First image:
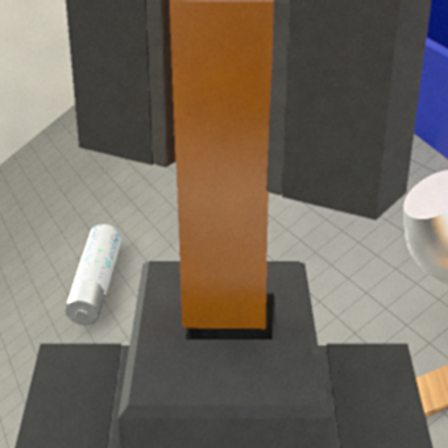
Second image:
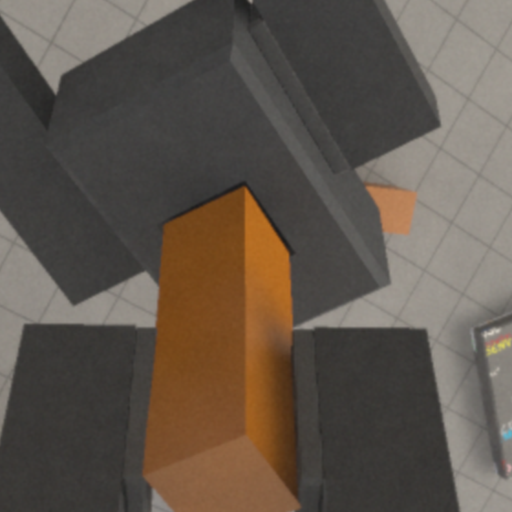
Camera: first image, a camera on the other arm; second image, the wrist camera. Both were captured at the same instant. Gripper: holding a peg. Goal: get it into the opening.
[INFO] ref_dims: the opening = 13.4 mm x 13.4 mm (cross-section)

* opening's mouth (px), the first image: (231, 315)
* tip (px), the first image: (224, 306)
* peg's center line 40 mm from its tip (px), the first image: (223, 24)
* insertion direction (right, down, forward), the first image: [0.00, 0.83, 0.56]
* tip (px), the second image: (227, 239)
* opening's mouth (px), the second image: (226, 239)
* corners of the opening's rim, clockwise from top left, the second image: (155, 224), (244, 180), (296, 253), (209, 294)
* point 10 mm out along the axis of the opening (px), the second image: (226, 286)
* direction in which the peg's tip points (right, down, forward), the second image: [0.01, -0.63, 0.77]
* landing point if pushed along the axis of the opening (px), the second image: (227, 227)
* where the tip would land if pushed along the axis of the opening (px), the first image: (224, 321)

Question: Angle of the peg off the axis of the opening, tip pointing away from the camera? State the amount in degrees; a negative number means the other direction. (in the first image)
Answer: 1

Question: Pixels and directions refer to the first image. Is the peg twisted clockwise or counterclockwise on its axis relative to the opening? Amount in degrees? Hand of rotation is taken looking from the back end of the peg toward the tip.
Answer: clockwise, 2°

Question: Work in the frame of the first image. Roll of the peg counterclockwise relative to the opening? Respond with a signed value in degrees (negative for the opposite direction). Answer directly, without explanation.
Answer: -2

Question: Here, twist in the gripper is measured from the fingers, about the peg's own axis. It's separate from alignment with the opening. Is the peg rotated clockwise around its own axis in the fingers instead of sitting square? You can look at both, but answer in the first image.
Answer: no

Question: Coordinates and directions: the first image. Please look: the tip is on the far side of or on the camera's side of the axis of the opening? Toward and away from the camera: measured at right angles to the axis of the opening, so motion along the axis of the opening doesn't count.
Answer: camera's side

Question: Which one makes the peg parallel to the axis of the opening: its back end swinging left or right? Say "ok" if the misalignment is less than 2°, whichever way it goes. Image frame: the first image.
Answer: ok
